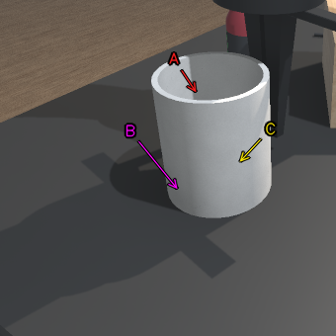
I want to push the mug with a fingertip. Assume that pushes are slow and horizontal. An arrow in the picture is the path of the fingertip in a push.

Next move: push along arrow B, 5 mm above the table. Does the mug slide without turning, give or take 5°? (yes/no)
no
